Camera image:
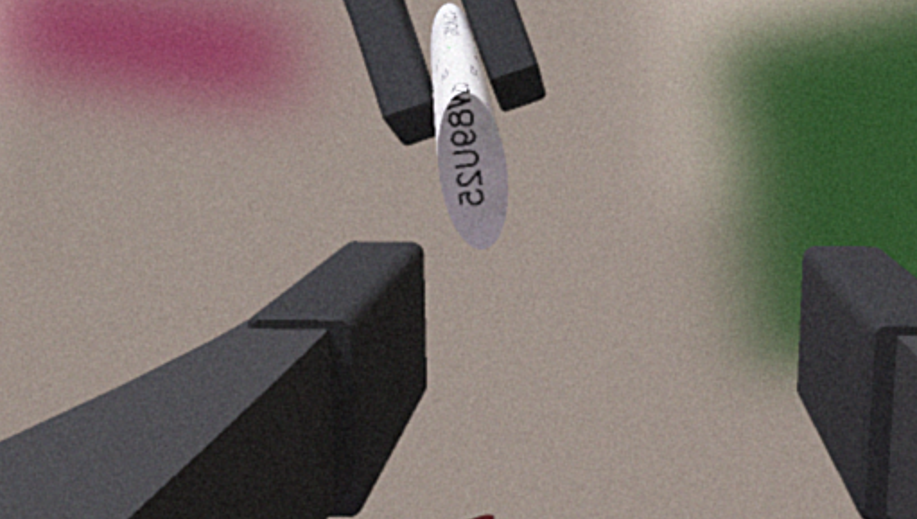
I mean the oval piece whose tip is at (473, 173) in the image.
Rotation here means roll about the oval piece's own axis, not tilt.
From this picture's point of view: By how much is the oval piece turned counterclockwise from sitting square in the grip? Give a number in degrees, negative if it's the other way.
-13
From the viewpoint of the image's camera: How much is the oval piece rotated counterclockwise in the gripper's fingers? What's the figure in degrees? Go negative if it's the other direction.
-13
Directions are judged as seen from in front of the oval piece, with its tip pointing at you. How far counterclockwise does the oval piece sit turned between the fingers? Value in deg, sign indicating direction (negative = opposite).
-13
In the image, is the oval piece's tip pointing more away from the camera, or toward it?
Toward
